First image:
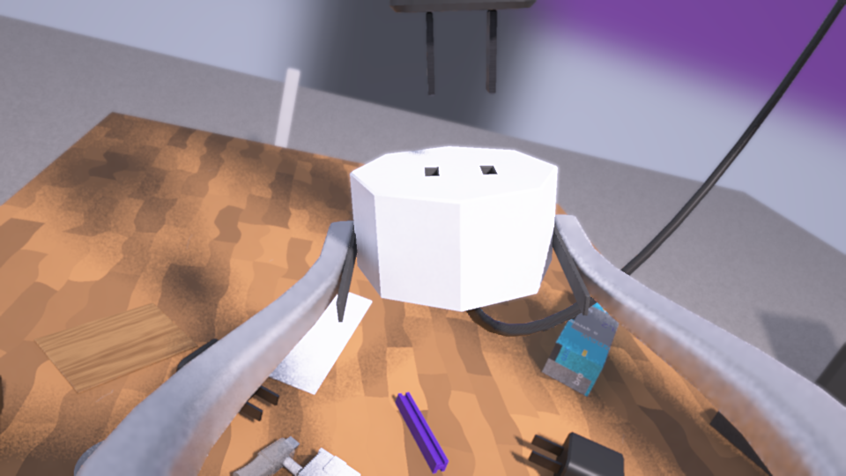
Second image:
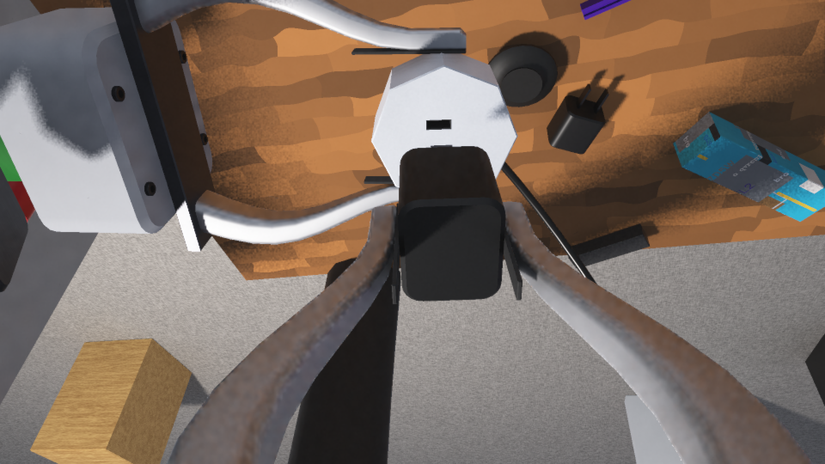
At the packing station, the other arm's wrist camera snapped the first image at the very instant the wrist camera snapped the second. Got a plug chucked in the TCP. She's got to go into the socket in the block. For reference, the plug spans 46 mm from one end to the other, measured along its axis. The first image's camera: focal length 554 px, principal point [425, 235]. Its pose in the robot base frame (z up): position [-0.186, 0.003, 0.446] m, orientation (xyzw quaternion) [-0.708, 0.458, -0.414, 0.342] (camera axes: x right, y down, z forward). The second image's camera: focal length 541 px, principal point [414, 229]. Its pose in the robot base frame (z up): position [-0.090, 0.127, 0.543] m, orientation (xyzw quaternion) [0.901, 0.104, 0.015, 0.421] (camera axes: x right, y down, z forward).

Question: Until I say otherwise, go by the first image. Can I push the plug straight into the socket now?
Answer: Yes. It's lined up and straight, so push it straight in.
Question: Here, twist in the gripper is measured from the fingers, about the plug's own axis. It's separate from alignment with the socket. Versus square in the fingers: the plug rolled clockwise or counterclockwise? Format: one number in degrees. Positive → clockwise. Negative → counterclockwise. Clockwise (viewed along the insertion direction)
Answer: 0
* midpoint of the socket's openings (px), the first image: [460, 170]
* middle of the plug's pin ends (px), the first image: [461, 93]
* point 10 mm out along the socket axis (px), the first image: [459, 126]
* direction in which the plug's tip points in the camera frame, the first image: [0.03, 0.93, 0.37]
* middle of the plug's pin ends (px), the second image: [441, 166]
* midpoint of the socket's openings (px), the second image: [439, 143]
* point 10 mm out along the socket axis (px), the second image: [440, 156]
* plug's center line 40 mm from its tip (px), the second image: [450, 240]
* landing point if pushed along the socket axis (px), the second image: [439, 144]
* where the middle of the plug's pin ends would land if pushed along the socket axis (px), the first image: [461, 170]
